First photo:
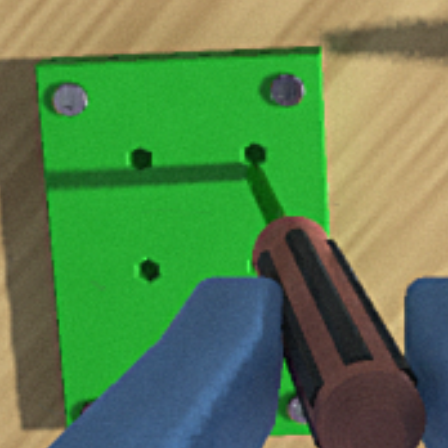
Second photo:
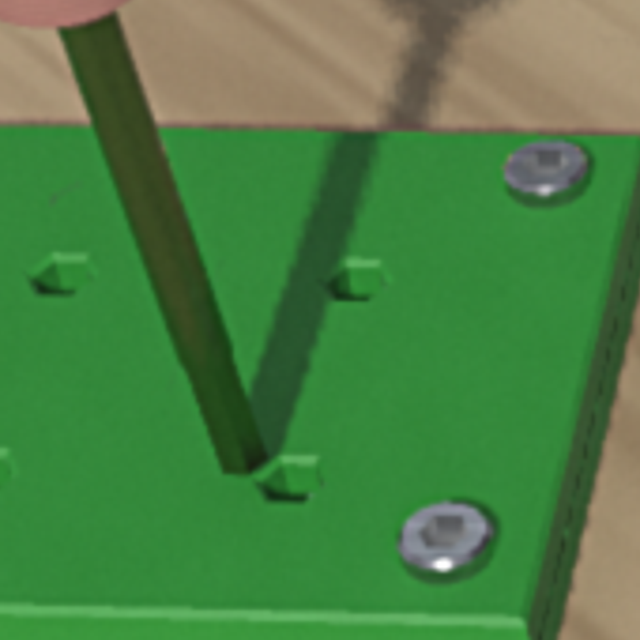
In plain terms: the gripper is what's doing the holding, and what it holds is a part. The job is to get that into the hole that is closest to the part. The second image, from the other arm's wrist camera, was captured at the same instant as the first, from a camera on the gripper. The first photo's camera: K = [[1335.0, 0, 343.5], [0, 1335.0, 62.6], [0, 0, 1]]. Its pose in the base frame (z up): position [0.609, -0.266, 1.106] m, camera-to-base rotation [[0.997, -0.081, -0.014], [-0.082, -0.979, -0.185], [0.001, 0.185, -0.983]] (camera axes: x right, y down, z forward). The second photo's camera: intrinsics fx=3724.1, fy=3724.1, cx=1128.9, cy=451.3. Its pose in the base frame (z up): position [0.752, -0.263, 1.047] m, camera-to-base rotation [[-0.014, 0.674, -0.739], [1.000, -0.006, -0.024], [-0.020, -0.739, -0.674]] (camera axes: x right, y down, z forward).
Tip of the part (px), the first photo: (254, 173)
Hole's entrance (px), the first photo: (253, 154)
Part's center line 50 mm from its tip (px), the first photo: (301, 274)
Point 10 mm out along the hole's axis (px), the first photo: (249, 171)
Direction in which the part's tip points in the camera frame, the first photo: [-0.18, -0.17, 0.97]
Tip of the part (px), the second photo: (242, 458)
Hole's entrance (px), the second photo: (291, 478)
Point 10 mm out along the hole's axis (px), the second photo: (261, 350)
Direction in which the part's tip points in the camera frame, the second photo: [0.02, 0.60, 0.80]
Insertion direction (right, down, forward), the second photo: [0.02, 0.74, 0.67]
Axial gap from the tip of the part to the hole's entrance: 2 mm
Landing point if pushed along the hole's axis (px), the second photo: (247, 477)
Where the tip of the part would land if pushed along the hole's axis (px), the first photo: (254, 170)

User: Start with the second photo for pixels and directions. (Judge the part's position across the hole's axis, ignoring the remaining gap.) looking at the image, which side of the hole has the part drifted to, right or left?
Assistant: left

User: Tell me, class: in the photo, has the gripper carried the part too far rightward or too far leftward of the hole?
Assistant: It has carried it too far leftward.

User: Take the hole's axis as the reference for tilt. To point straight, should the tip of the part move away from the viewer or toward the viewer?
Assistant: toward

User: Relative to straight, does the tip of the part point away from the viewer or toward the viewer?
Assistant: away

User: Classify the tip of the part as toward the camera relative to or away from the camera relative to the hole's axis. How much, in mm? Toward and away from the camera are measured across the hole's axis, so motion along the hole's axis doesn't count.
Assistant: Away, 1 mm
